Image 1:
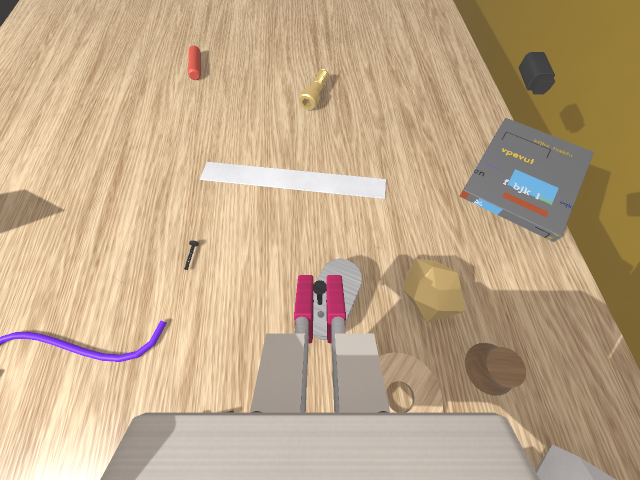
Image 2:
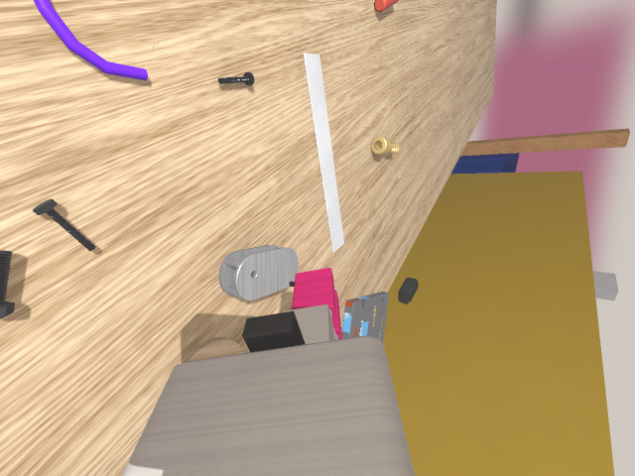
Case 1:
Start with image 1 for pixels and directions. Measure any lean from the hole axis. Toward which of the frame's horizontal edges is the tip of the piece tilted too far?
Toward the bottom edge
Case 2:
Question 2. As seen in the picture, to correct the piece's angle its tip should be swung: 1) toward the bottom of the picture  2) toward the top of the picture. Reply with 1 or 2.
2
